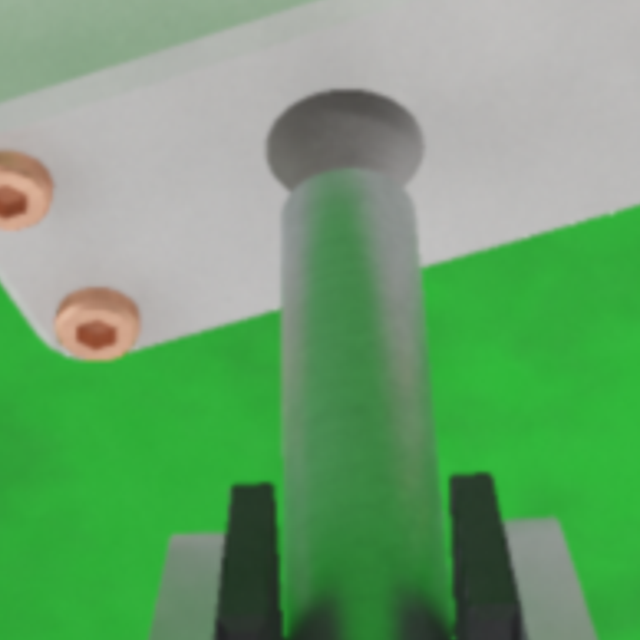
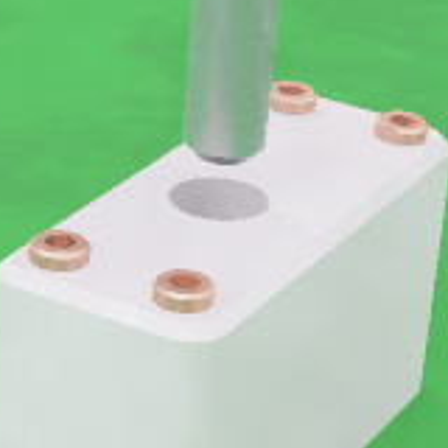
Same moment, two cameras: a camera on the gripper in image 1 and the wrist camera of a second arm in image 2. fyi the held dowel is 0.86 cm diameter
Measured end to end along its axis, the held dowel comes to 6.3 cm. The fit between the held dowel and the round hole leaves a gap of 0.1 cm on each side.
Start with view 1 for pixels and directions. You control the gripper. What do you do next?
It's lined up and straight, so slide it straight in.
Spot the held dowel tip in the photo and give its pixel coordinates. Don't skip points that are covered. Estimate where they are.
[347, 202]
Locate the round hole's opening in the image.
[344, 149]
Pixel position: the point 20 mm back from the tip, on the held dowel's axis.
[360, 451]
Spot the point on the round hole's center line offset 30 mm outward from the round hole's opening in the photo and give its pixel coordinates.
[363, 524]
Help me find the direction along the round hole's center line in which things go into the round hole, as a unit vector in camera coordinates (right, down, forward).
[-0.02, -0.62, 0.79]
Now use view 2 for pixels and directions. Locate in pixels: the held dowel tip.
[222, 153]
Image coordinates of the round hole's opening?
[219, 198]
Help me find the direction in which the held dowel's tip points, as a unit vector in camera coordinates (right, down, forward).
[-0.06, 0.89, 0.45]
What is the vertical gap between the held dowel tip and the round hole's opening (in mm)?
5
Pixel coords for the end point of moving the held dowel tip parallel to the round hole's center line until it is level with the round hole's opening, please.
[219, 198]
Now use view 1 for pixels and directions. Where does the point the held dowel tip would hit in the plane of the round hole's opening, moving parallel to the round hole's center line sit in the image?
[344, 149]
